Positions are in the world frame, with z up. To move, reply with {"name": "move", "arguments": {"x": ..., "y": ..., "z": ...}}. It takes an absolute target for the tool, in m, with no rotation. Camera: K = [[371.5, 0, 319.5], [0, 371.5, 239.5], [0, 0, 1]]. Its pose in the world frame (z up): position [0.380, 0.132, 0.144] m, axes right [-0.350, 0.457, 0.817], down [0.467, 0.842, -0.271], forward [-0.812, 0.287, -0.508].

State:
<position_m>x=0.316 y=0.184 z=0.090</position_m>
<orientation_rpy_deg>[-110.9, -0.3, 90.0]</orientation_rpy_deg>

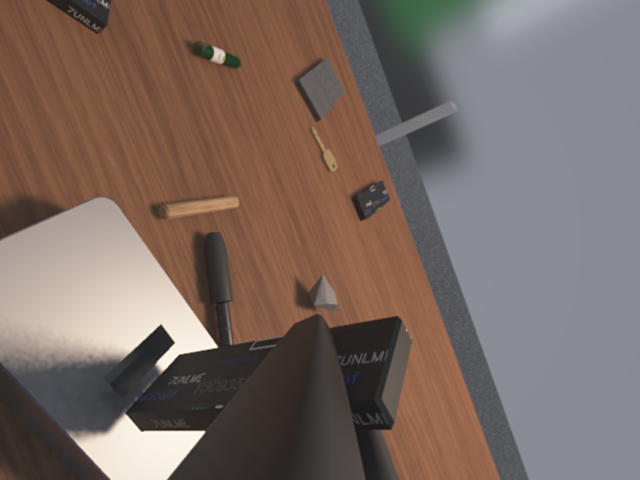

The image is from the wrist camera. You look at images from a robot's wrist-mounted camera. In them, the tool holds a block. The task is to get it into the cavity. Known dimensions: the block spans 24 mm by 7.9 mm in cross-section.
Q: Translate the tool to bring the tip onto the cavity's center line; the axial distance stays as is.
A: {"name": "move", "arguments": {"x": 0.310, "y": 0.175, "z": 0.090}}
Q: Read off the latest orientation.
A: [-110.9, -0.3, 90.0]
